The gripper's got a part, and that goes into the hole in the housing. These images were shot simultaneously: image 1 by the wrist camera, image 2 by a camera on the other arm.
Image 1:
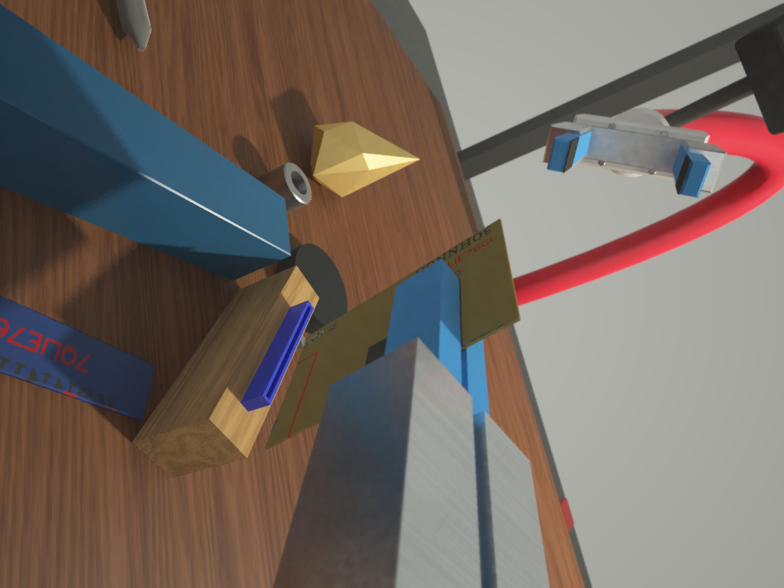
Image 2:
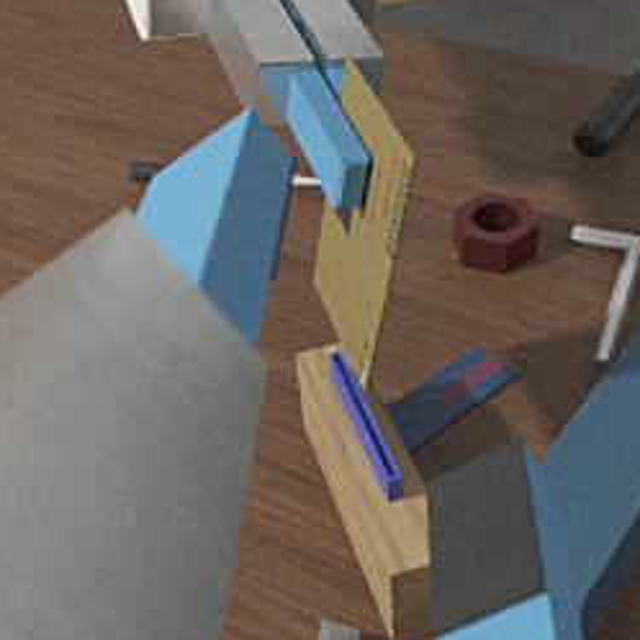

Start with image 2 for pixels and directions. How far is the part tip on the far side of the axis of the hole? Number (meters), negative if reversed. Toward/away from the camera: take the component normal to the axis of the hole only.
0.0258
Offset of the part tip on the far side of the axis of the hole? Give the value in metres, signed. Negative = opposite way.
0.0258
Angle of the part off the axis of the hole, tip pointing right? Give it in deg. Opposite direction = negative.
-11
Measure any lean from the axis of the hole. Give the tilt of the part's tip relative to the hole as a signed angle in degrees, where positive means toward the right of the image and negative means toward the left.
-11°
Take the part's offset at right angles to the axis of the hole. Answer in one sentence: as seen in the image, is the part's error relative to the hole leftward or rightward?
Its error is leftward.
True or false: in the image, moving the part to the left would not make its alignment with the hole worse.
False
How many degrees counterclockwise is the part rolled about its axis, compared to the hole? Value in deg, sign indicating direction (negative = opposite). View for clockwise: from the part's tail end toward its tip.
0
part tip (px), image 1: x=289, y=386
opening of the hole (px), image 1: x=291, y=346
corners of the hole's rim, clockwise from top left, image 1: x=308, y=305, x=311, y=308, x=269, y=397, x=266, y=394
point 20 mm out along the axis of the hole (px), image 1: x=333, y=331
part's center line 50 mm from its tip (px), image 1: x=404, y=320
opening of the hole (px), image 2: x=363, y=412
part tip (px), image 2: x=339, y=334
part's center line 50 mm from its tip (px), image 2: x=360, y=210
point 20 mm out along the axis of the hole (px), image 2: x=360, y=367
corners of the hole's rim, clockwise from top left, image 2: x=334, y=356, x=339, y=355, x=395, y=473, x=389, y=475
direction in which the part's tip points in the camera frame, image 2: [-0.08, 0.73, 0.68]
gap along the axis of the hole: 0.0099 m
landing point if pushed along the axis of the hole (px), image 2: x=340, y=356
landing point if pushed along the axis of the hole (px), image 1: x=266, y=393
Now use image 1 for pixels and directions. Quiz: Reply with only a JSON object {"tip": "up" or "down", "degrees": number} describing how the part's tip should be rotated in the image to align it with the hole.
{"tip": "up", "degrees": 10}
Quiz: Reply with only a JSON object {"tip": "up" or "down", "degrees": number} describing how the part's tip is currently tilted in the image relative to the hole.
{"tip": "down", "degrees": 10}
